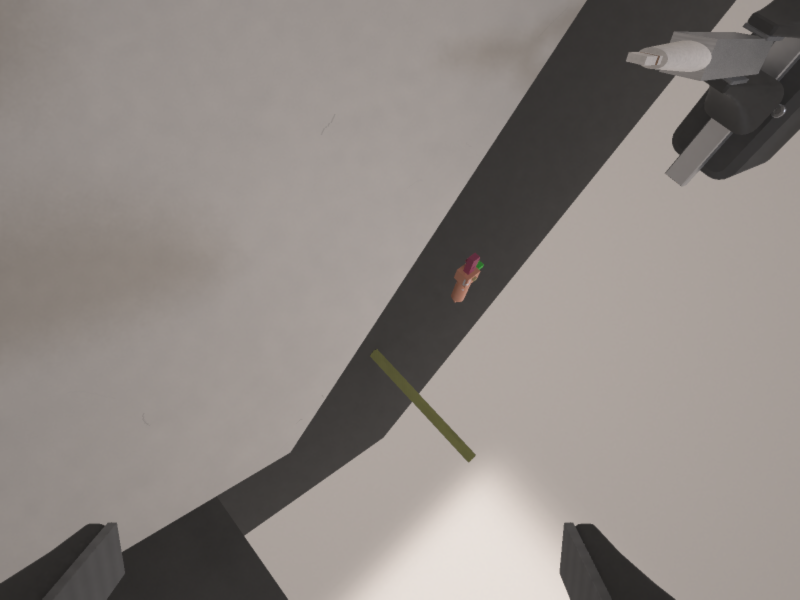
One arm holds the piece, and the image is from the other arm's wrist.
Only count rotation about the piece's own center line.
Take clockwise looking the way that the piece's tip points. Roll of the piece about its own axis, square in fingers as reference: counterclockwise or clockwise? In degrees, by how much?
18 deg clockwise
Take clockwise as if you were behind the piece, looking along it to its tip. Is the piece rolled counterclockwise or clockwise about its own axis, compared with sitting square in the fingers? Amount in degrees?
18 deg clockwise
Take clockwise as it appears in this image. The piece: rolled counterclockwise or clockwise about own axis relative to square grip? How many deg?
18 deg counterclockwise
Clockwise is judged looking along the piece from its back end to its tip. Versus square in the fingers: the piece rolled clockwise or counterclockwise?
Clockwise
